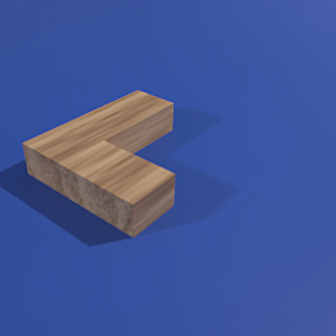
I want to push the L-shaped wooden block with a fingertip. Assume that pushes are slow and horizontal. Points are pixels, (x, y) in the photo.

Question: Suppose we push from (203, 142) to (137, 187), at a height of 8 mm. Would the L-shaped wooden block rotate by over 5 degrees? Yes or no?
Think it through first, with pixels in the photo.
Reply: In the photo, it goes mostly left.
The center of mass is at (109, 150).
The push's line passes below the center of mass.
Pushing left, below the center of mass, turns it clockwise.
Answer: Yes
